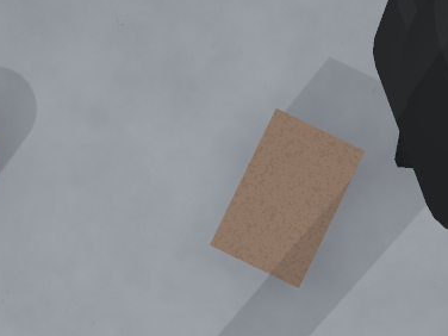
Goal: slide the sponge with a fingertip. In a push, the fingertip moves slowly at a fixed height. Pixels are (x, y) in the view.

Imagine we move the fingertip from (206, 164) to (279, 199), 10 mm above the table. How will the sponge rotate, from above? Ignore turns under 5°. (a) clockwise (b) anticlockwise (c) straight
c
